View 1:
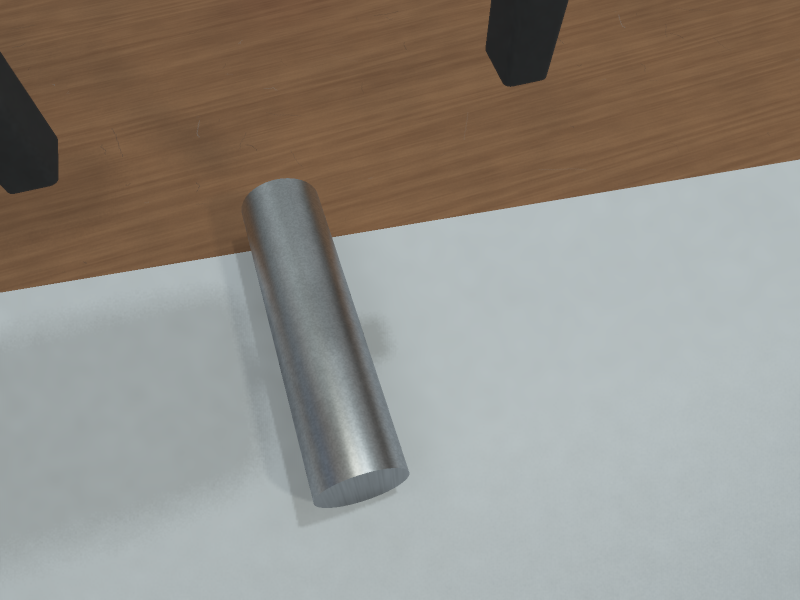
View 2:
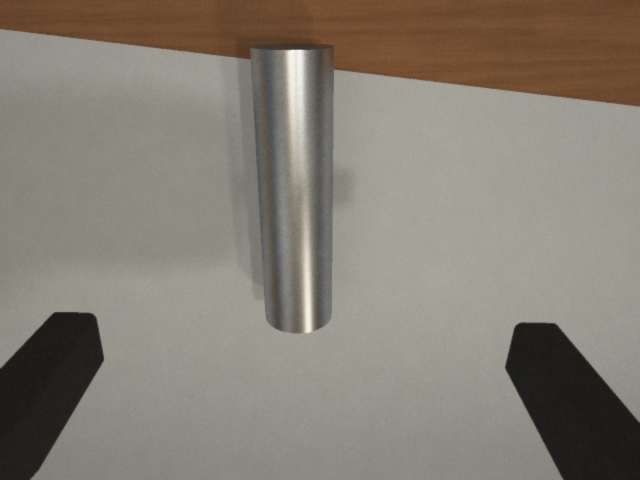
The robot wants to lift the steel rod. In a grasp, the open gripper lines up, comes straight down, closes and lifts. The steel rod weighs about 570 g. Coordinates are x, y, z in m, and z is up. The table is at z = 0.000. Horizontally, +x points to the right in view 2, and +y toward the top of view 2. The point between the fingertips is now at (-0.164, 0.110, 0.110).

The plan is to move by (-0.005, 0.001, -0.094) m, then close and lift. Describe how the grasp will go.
It's held firmly, and lifts cleanly.

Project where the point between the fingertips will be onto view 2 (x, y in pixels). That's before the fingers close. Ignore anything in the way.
(297, 193)

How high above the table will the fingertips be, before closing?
0.015 m
